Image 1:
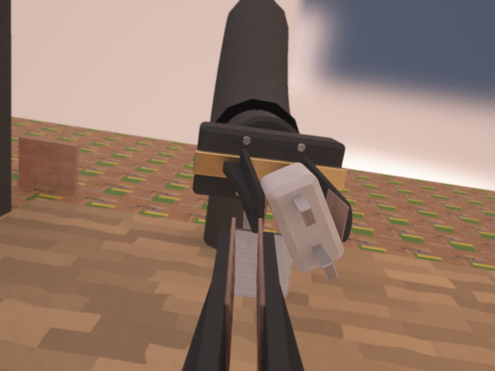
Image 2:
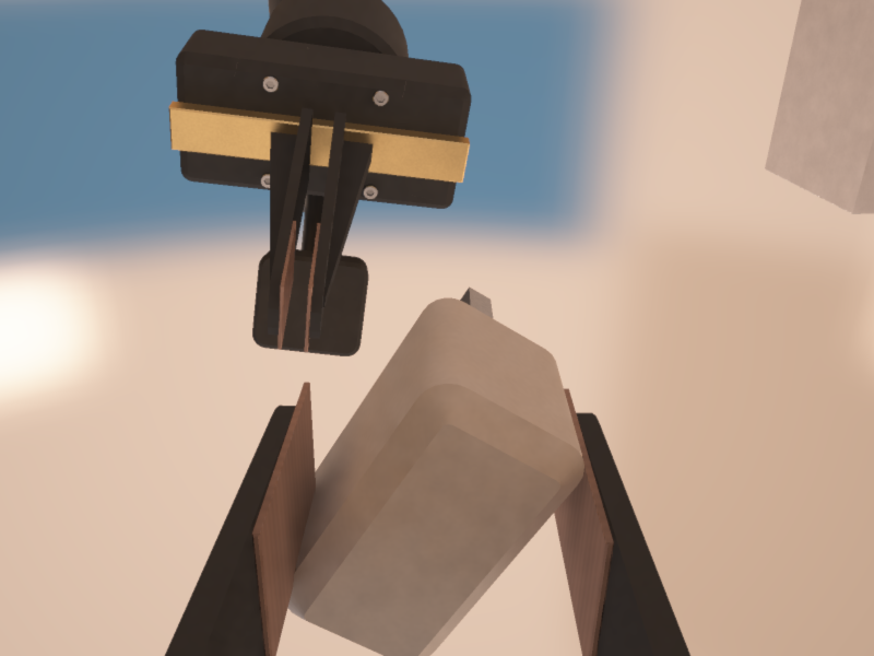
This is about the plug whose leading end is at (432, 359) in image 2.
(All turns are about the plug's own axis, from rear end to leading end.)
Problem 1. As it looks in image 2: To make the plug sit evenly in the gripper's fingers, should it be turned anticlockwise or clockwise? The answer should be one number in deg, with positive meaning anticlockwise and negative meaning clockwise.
30
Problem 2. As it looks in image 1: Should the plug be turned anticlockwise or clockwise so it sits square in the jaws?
clockwise
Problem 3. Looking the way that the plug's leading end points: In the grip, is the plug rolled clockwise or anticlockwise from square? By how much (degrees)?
30 deg clockwise
